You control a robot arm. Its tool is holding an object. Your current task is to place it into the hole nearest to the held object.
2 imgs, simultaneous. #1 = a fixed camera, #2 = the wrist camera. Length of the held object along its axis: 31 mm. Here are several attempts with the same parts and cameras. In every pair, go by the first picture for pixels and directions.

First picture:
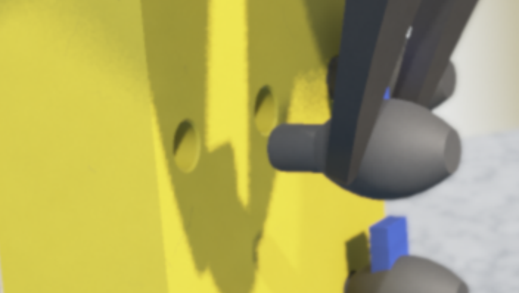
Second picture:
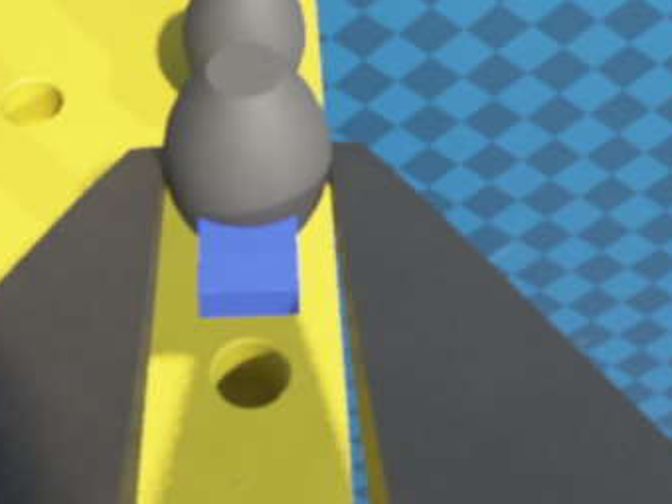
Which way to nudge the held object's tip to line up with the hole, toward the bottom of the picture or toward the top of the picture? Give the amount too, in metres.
0.0000 m
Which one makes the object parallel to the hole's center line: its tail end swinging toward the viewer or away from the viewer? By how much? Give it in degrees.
0°
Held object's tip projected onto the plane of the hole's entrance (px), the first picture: [186, 145]
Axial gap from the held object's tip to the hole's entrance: 0.0170 m

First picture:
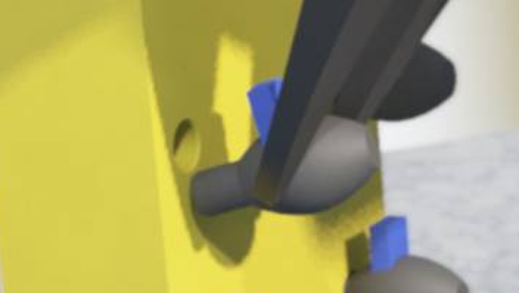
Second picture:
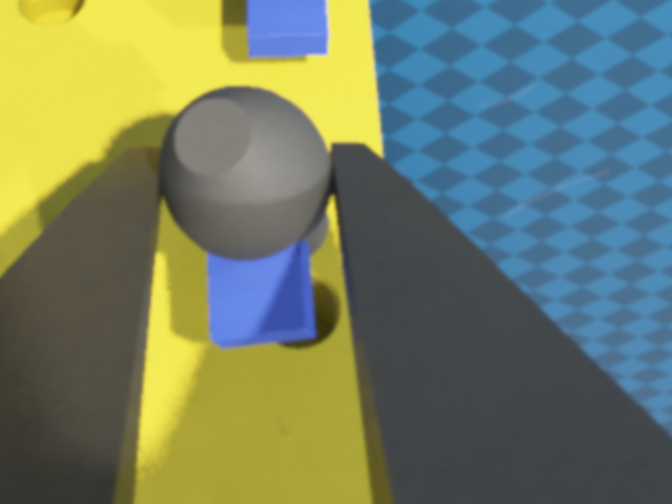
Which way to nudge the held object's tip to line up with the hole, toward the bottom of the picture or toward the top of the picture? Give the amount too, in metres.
0.0084 m up
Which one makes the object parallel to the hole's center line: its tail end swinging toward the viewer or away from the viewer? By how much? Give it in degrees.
12° toward
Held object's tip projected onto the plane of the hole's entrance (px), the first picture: [191, 195]
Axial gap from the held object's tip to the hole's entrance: 0.0014 m

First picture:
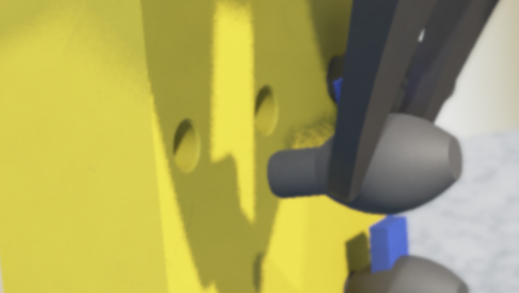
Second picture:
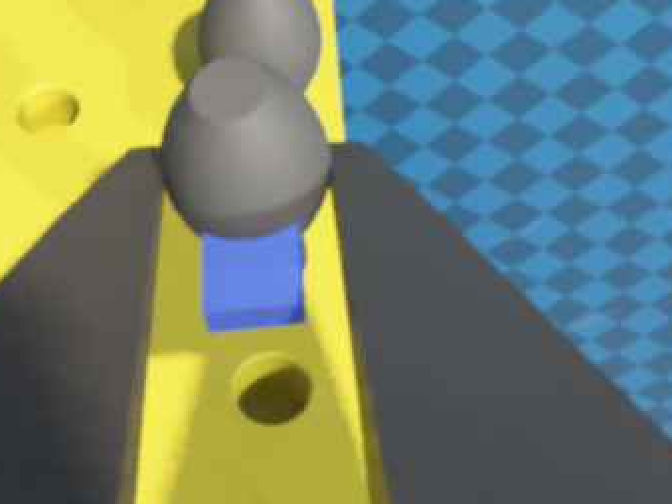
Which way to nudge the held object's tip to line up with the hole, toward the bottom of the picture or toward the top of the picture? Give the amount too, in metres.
0.0046 m up
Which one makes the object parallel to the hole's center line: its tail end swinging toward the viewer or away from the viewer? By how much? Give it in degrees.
4° toward
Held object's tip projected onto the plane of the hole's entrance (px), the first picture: [187, 172]
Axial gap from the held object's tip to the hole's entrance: 0.0167 m

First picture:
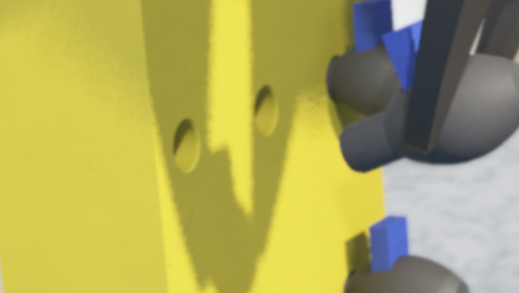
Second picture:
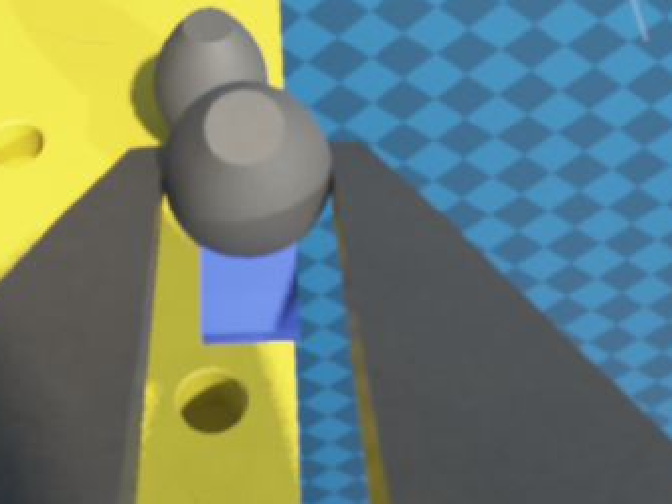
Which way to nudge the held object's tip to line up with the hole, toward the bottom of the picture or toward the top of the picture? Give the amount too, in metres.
0.0004 m up
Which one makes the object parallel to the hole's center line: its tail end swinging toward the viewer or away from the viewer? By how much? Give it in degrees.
4° away
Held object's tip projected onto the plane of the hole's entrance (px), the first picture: [171, 147]
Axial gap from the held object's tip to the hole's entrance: 0.0330 m
